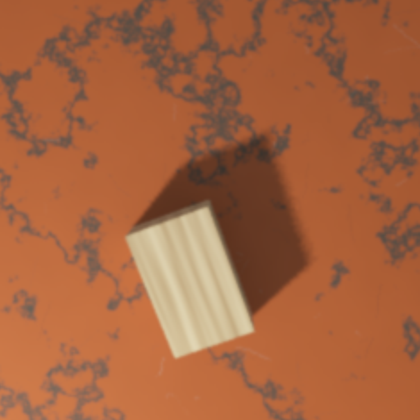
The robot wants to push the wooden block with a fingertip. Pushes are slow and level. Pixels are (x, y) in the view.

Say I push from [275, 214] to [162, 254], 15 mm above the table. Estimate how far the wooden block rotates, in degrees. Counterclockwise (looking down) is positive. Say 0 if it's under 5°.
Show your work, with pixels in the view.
In the view, it goes mostly left.
The center of mass is at [192, 278].
The push's line passes above the center of mass.
Pushing left, above the center of mass, turns it counterclockwise.
Answer: 41
